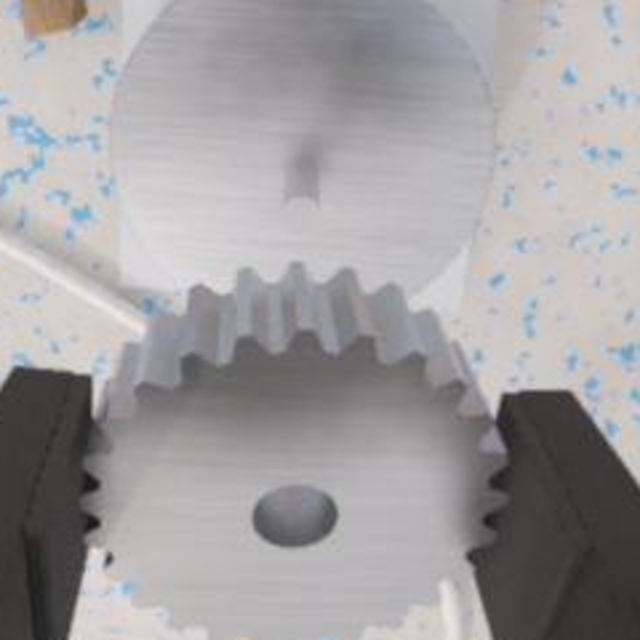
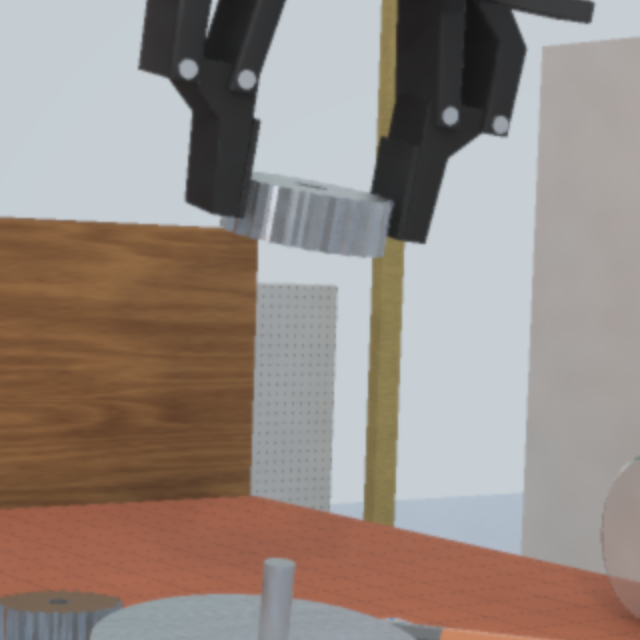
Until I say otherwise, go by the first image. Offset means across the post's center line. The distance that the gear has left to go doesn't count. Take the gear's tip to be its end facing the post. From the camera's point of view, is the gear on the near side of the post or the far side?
The near side.

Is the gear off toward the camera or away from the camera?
toward the camera

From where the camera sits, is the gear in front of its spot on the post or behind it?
in front

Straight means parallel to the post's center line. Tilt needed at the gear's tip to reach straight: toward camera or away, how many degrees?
Away, 2°

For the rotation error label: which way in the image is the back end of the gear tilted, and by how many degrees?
Right, 5°
